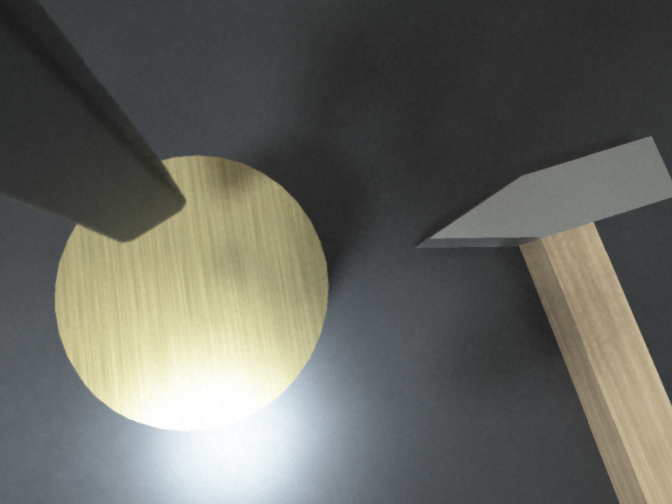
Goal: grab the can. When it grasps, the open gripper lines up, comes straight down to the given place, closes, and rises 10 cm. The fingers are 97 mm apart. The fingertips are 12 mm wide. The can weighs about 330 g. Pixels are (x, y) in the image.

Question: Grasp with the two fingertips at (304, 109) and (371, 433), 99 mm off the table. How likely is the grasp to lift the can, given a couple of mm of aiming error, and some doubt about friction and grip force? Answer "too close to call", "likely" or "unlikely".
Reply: unlikely
